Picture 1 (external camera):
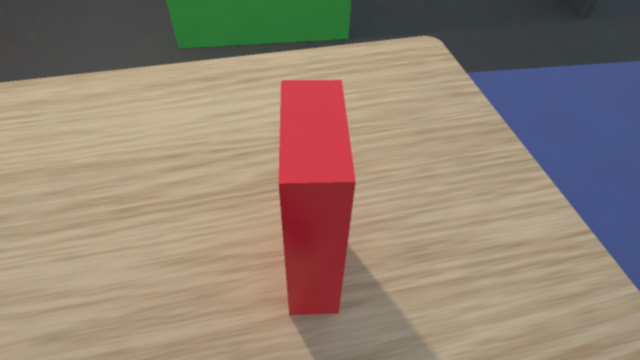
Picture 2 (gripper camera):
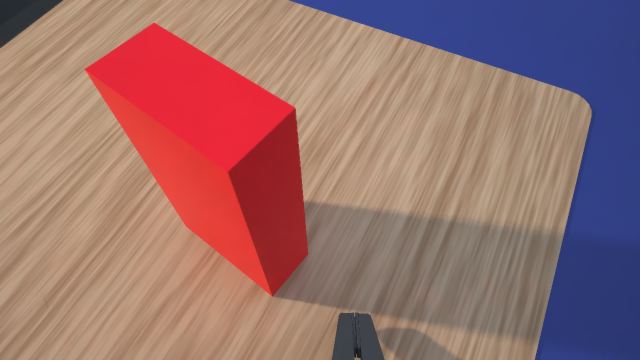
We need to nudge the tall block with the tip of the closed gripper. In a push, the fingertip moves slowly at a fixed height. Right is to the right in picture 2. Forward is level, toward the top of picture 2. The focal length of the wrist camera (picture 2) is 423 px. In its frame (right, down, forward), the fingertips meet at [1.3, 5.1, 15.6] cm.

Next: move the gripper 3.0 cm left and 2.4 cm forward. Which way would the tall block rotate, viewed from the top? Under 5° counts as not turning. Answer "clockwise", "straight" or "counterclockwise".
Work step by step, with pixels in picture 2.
The push goes from [354, 317] to [276, 256].
In picture 2, it goes mostly left.
The center of mass is at [224, 184]. Projected to the push's height, it's at [242, 231].
The push's line passes through the center of mass.
Pushing left, through the center of mass, slides it with almost no turn.
Answer: straight

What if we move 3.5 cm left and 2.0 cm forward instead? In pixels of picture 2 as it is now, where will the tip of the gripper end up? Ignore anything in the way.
[262, 265]
